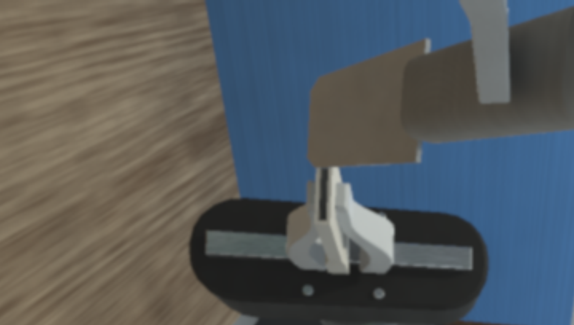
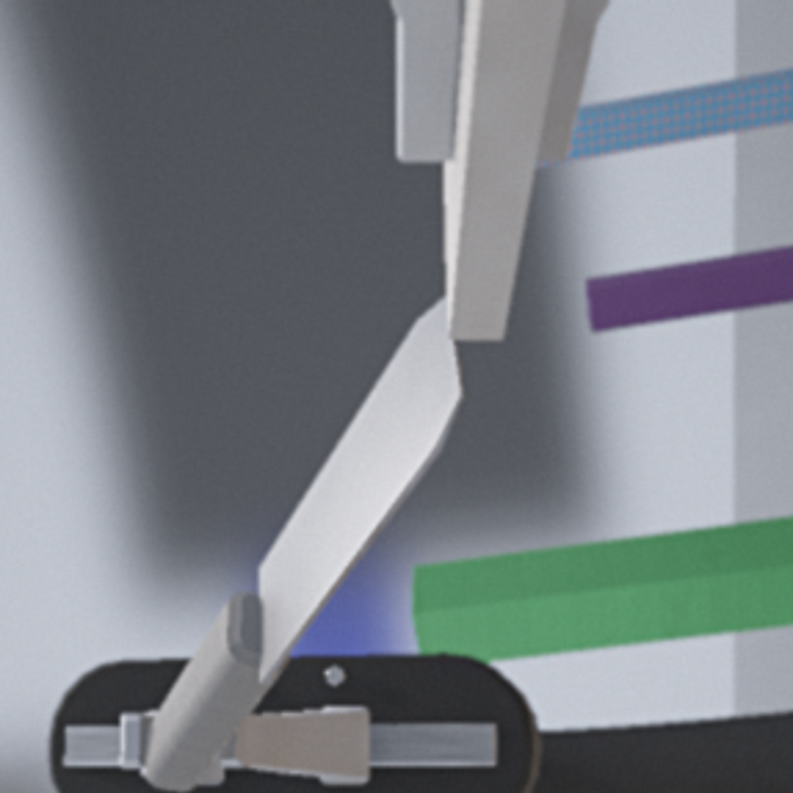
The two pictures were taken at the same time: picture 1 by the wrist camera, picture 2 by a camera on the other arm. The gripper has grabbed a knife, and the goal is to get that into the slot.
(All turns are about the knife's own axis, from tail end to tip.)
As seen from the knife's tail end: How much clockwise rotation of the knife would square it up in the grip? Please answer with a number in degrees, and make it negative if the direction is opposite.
-11
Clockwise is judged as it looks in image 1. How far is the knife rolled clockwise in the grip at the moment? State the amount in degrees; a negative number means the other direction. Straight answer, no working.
11
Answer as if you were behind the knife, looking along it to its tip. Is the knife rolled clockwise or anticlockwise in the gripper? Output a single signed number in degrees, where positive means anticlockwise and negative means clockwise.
-11
